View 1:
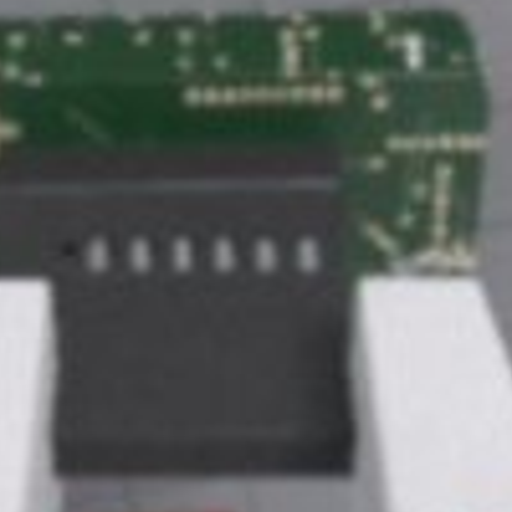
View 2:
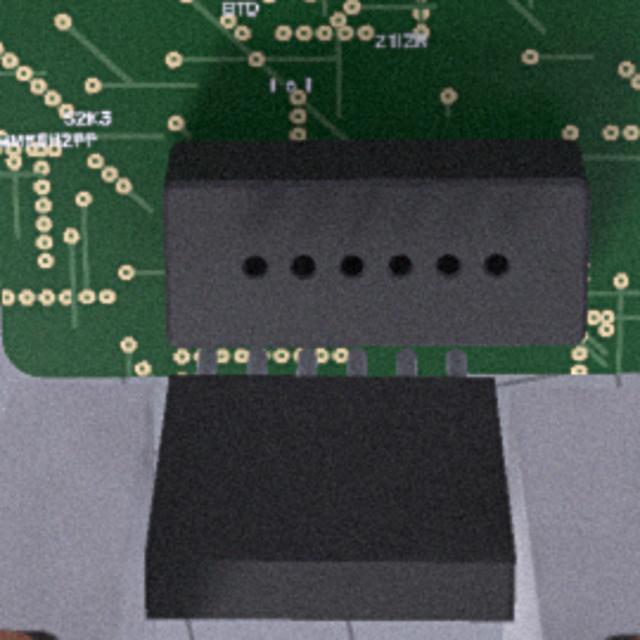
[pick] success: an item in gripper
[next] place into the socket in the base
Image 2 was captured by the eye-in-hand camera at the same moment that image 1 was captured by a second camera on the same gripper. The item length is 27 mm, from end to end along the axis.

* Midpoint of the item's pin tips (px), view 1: (202, 247)
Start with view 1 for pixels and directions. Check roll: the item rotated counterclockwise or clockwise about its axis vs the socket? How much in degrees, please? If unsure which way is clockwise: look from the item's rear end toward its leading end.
0.9° clockwise
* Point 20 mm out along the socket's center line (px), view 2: (380, 414)
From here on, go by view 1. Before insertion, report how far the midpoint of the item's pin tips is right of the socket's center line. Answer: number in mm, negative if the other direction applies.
+3.1
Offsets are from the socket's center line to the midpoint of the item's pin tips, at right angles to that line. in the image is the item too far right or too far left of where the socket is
too far right
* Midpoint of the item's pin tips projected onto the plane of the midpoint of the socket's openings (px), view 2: (332, 316)
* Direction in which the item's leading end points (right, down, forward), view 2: [0.00, -0.24, 0.97]
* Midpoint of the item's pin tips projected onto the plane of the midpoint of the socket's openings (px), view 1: (202, 211)
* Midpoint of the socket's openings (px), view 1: (166, 250)
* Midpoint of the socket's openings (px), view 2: (376, 266)
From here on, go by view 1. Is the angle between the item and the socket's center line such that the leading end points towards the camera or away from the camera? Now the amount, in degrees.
0.0°
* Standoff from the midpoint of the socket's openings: 5.7 mm
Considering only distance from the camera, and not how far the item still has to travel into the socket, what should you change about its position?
Move it farther from the camera
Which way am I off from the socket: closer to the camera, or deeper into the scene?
Closer to the camera.
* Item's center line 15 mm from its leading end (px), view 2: (331, 476)
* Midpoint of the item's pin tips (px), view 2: (332, 356)
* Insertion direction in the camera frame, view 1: [0.00, -0.65, 0.76]
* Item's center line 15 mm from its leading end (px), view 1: (203, 356)
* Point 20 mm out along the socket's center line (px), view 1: (163, 391)
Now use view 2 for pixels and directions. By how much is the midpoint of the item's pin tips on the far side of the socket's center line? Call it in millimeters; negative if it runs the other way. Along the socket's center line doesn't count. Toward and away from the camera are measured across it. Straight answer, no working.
+4.0
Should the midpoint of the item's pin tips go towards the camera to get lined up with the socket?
Yes
